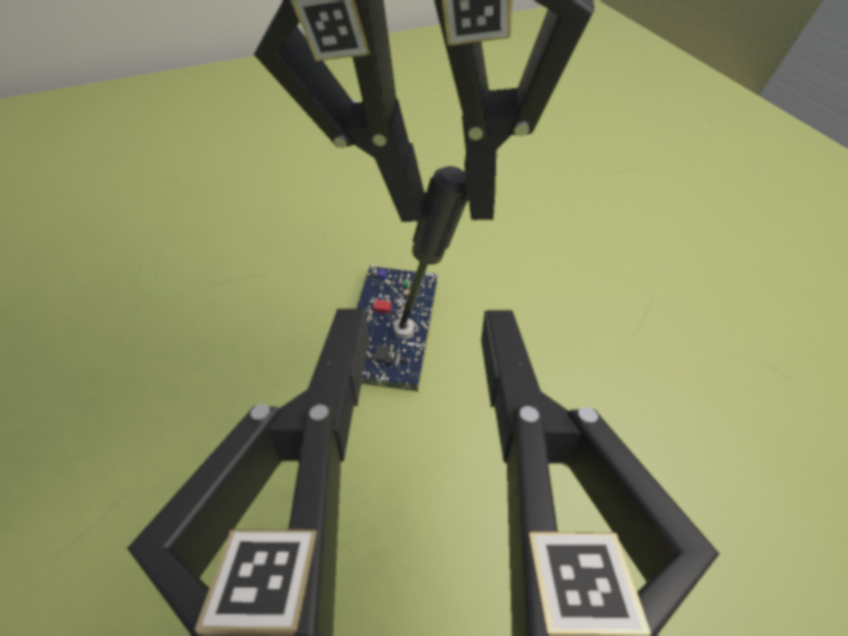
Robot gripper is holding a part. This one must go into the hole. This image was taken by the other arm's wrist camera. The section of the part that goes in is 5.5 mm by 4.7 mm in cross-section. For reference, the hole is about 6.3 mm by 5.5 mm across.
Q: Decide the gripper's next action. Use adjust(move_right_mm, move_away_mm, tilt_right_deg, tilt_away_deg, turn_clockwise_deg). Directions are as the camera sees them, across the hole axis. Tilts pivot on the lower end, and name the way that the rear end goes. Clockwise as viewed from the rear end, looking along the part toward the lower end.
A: adjust(1.5, 1.5, -13, 2, 0)
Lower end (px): (401, 327)
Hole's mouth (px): (403, 325)
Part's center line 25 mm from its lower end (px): (408, 306)
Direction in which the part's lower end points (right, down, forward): [-0.22, 0.54, 0.81]
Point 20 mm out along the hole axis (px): (402, 308)
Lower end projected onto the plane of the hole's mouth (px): (401, 327)
